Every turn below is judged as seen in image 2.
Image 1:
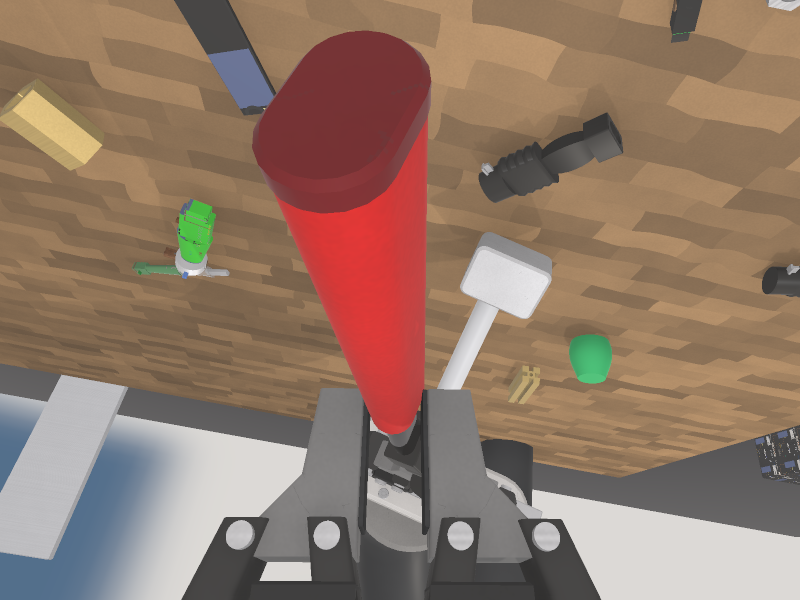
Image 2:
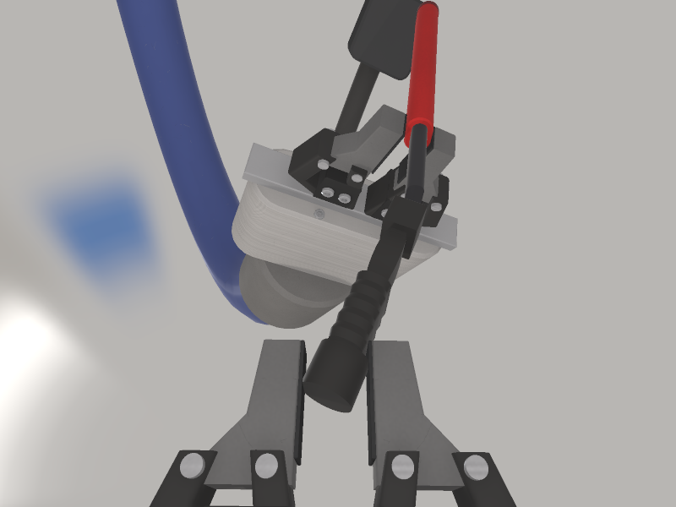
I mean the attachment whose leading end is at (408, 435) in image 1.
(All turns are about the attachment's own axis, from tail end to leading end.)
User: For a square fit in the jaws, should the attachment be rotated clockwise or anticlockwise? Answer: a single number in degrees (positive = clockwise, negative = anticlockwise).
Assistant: 0
